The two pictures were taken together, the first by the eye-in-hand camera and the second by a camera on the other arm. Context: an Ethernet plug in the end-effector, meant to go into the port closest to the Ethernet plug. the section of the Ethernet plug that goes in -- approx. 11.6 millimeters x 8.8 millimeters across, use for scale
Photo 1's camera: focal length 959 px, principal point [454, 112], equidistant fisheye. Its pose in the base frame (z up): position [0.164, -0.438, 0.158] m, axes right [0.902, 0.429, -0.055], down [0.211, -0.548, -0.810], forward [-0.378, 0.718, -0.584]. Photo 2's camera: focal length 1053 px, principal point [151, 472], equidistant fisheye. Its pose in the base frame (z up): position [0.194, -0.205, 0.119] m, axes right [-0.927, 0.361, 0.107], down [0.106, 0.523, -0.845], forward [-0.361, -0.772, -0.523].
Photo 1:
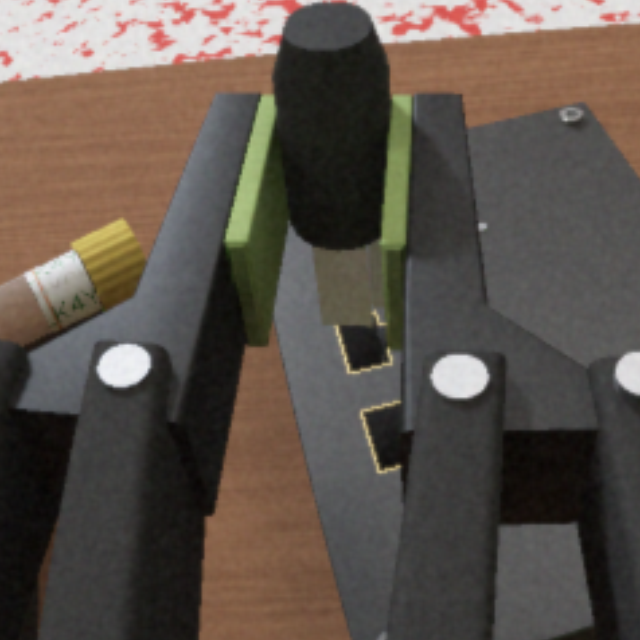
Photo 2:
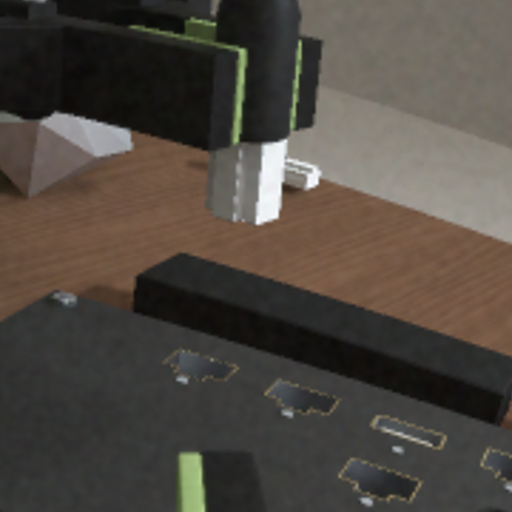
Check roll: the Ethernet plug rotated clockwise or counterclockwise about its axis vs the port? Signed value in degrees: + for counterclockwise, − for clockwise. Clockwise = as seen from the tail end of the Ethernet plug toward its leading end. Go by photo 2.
-16
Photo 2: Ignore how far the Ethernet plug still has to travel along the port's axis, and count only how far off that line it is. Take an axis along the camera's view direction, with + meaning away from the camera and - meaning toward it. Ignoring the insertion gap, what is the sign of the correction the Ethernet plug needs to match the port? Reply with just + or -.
-
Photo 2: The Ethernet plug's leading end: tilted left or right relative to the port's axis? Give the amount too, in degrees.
right, 3 degrees
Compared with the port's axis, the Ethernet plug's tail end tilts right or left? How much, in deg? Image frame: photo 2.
left, 3 degrees
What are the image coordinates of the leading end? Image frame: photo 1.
[350, 294]
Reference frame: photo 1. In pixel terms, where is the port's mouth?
[392, 435]
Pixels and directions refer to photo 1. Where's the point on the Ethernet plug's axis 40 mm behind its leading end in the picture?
[328, 46]
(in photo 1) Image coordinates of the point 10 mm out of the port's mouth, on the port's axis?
[385, 397]
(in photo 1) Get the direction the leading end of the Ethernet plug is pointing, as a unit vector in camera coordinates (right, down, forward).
[-0.01, 0.80, 0.60]
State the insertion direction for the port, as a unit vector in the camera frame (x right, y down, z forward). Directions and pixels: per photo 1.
[0.06, 0.81, 0.58]
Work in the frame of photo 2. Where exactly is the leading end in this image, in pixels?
[241, 213]
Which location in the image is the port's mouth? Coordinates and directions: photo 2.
[200, 364]
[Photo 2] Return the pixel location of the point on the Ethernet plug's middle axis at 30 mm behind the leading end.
[255, 49]
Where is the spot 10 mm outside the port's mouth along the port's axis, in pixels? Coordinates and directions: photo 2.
[207, 316]
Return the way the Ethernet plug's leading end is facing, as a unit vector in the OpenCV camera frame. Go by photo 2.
[-0.05, 0.83, 0.56]
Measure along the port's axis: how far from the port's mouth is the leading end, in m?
0.0306 m
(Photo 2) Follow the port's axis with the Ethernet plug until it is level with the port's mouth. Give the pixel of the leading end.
[218, 365]
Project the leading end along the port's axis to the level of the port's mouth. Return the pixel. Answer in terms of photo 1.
[375, 425]
